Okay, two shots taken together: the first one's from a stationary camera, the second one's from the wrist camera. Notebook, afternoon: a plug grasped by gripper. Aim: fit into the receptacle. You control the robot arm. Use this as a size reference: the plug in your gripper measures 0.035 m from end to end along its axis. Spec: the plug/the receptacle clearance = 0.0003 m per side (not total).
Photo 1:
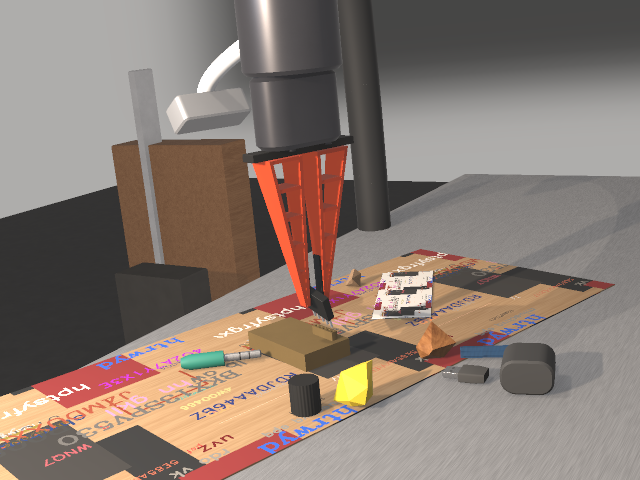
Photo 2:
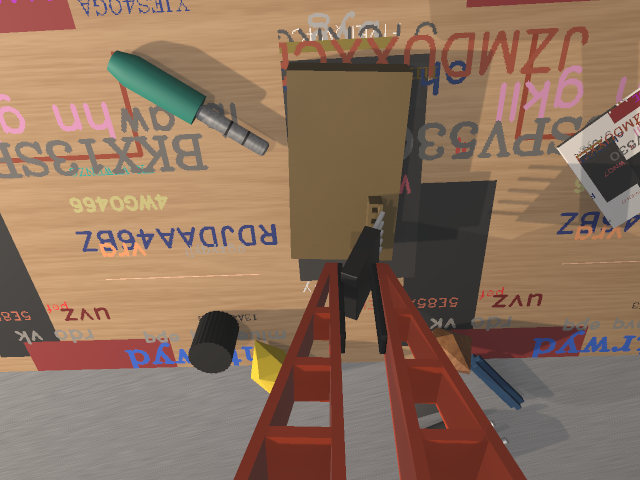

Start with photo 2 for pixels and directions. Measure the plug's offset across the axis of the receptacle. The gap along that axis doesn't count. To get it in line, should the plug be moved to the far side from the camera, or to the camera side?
To the far side from the camera, 2.7 mm.

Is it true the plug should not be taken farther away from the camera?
No

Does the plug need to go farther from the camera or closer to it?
Farther from the camera, by 2.7 mm.

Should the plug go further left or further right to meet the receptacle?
left

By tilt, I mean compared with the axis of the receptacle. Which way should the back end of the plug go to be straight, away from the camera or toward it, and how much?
Toward the camera, 12 degrees.

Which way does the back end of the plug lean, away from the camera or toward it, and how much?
Away from the camera, 12 degrees.

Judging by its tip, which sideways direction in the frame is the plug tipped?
Right
